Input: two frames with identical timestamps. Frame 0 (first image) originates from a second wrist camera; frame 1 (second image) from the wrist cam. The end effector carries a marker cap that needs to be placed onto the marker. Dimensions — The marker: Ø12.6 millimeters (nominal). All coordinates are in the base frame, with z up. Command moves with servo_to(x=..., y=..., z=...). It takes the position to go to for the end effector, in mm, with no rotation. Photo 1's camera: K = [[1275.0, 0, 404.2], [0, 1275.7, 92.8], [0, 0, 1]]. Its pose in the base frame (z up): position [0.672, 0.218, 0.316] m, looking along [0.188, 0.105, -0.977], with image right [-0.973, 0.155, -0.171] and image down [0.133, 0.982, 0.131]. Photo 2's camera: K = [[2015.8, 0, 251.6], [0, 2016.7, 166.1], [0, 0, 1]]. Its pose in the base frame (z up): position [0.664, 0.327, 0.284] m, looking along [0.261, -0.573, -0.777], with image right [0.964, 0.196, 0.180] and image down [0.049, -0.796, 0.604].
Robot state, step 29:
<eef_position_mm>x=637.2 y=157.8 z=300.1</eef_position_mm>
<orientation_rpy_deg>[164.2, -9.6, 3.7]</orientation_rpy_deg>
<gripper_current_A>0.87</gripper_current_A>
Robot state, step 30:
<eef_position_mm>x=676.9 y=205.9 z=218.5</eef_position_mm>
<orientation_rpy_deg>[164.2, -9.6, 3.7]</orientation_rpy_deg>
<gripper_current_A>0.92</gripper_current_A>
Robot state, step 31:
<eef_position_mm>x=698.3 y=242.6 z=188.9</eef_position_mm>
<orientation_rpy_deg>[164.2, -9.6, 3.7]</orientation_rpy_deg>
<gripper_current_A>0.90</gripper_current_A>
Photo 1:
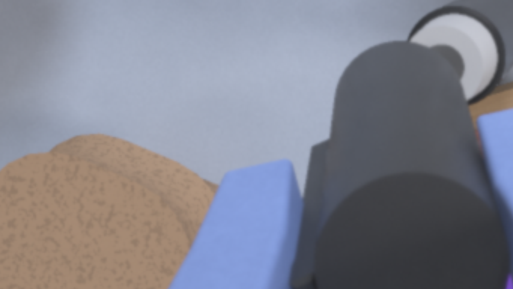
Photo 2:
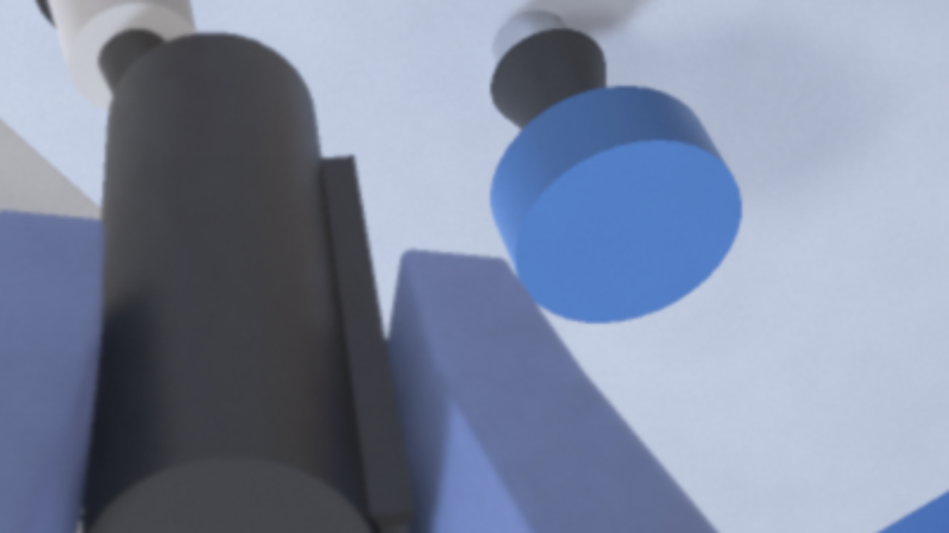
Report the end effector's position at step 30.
x=676.9 y=205.9 z=218.5

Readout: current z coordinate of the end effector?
188.9 mm
